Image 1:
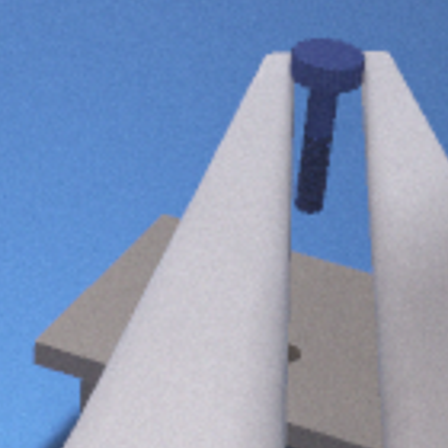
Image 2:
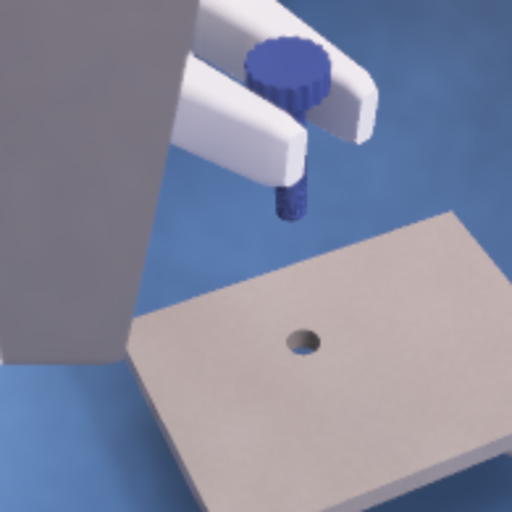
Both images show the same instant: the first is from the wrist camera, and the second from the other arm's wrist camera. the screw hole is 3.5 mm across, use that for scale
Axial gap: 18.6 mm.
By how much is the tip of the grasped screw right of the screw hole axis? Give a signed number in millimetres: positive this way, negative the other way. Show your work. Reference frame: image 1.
Tip at (308, 206), screw hole at (284, 353)
Gap along the axis ≈ 18.6 mm
Pushed straight in, it lands at (292, 358)
Its miss has a component of 8.9 px right
Scale that way ≈ 9.46 px/mm
Offset = 8.9 / 9.46 = 0.9 mm
So: 0.9

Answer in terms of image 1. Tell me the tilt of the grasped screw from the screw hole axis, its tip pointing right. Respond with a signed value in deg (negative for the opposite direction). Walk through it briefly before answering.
Tip at (308, 206)
10 mm back along its center line: (320, 119)
If it were straight, that would be at (317, 118)
The difference has a component of 2.5 px right
At about 10.18 px/mm, that's 2.5 / 10.18 = 0.2 mm
Its upper end leans asin(0.2 / 10) = 1° that way, so its tip points left
So: -1

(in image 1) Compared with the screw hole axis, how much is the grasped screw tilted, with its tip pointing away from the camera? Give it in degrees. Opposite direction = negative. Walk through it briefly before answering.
If it were straight, the grasped screw would be seen about 60° from end-on
It's seen about 60° from end-on
Its upper end leans 60 - 60 = 0°
So: 0

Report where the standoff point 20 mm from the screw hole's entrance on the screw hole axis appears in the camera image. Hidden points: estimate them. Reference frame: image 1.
(301, 189)

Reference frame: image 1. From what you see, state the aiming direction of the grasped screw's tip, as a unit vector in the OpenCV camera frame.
[-0.13, 0.90, 0.41]

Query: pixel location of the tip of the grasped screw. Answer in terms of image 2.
(291, 211)

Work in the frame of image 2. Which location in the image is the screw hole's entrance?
(303, 342)

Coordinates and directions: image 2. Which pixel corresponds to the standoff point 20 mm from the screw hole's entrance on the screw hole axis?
(305, 199)

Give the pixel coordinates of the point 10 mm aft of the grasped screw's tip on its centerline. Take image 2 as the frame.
(289, 128)

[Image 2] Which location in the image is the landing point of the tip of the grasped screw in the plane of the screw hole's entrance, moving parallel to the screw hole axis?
(290, 342)
